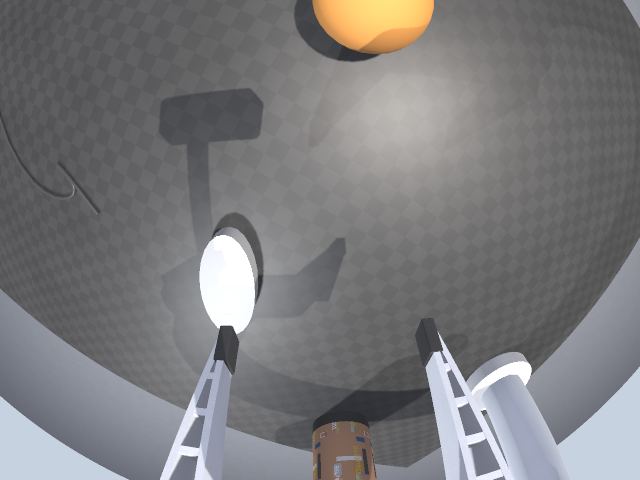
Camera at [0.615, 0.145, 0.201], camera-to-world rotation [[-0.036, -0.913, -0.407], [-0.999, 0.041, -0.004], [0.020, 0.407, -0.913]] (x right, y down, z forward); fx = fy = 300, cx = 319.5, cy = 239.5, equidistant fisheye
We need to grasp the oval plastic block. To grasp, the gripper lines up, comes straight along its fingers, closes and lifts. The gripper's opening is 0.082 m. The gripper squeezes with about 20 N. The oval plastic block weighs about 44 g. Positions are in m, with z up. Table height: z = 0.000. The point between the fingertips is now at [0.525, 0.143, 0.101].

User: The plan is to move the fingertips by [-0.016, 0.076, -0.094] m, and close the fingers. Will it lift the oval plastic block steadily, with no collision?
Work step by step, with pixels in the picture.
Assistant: Open fingertips: [175, 267] and [275, 265]
Their height above the table: 0.008 m
Way in: clear.
The fingers overlap it by 0.009 m from their tips.
Width at the pads: 0.042 m
Once gripped, the pads press on it about 5° from head-on.
Weight: about 44 g
Center of mass: [229, 284]
The pads can hold that.
Answer: Yes
